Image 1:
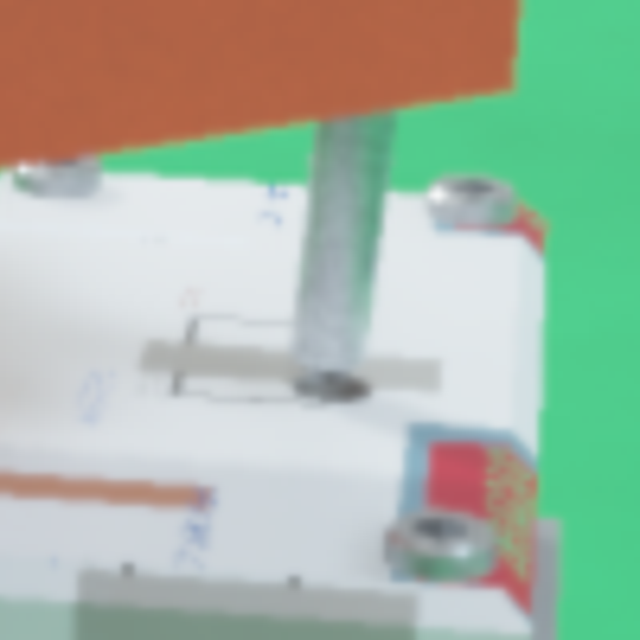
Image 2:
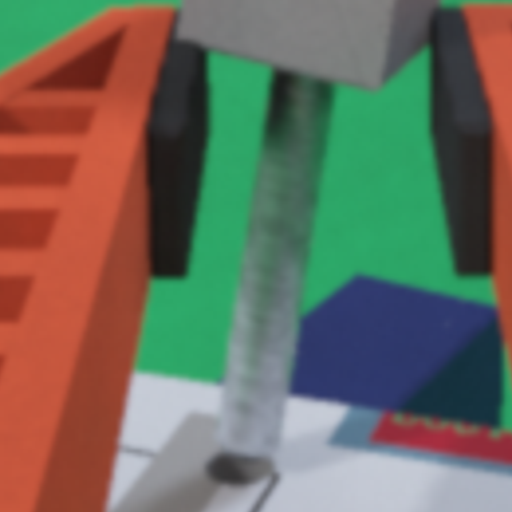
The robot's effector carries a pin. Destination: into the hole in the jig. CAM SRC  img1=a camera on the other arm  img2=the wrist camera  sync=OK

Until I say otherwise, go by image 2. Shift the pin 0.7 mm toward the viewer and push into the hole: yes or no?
No. That move goes the wrong way. Swing the pin's top 9° to the left, pivoting on its tip. Move the pin 0.7 mm away from the viewer. Then slide it straight in.
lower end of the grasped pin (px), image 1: [326, 364]
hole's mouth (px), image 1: [332, 388]
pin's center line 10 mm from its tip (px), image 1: [344, 220]
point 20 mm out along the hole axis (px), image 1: [350, 78]
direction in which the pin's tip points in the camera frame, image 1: [-0.10, 0.81, 0.58]
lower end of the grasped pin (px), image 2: [246, 449]
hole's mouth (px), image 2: [240, 467]
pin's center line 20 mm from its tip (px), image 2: [285, 198]
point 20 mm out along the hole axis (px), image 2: [235, 217]
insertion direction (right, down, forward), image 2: [0.01, 0.98, 0.19]
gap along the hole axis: 1.8 mm
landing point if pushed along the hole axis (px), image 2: [246, 471]
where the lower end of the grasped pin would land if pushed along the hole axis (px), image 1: [324, 391]

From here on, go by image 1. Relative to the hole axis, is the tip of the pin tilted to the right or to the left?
left

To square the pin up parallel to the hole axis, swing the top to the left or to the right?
left
